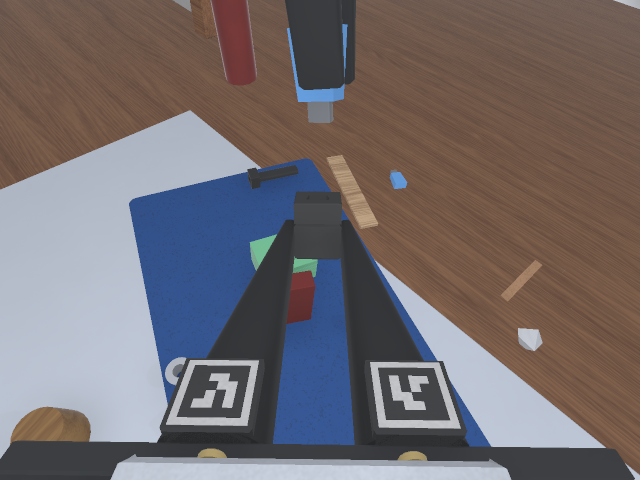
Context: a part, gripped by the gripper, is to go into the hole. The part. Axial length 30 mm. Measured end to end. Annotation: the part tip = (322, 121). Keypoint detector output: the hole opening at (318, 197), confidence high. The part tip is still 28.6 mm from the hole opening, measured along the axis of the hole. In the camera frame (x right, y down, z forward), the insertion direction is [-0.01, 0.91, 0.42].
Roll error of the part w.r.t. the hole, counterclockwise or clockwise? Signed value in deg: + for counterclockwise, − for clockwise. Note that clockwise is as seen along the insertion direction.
-27
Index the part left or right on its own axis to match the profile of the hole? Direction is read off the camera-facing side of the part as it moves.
Right
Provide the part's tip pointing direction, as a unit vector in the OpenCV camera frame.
[0.06, 0.92, 0.40]
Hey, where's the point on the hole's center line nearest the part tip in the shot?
(318, 121)
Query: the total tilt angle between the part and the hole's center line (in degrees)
4°
